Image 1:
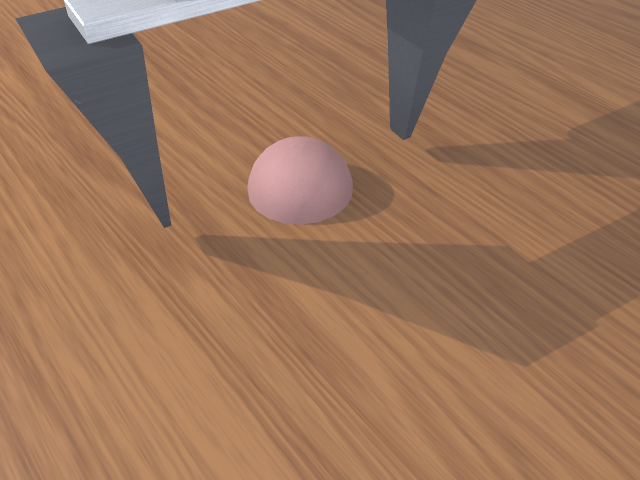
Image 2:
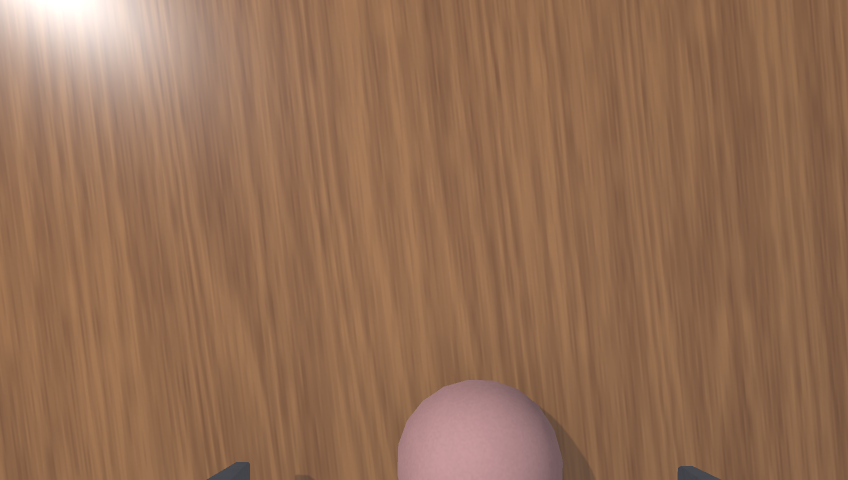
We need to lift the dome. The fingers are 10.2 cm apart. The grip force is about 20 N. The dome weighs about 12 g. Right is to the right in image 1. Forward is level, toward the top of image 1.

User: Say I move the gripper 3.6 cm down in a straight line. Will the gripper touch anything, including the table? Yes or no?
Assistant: Yes
